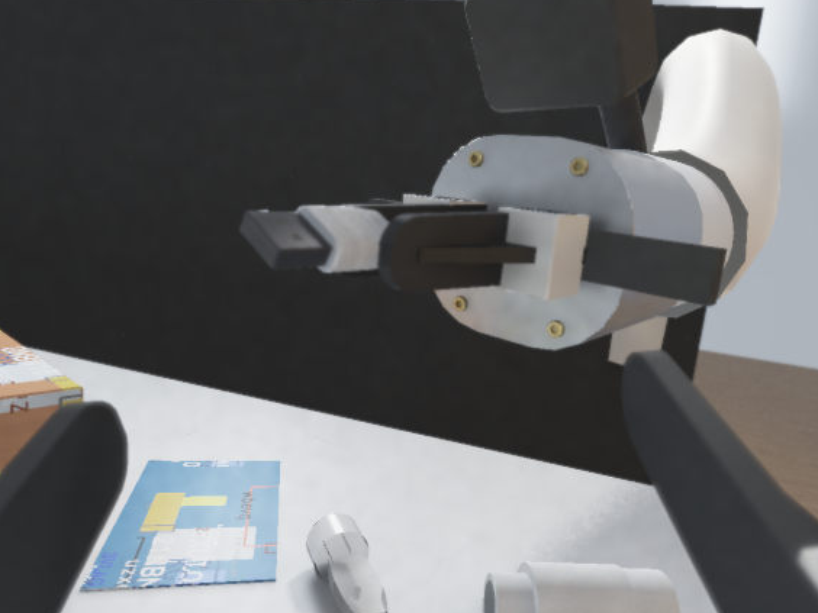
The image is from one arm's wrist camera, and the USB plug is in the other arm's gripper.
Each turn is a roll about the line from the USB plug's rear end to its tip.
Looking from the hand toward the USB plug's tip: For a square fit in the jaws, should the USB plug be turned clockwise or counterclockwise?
clockwise
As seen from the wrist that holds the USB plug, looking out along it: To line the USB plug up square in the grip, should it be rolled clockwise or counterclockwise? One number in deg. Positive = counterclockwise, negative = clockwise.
-27
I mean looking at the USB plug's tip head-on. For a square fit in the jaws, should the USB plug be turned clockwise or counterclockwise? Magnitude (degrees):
27 deg counterclockwise
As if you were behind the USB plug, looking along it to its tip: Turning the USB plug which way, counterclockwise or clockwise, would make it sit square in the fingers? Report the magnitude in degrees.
27 deg clockwise
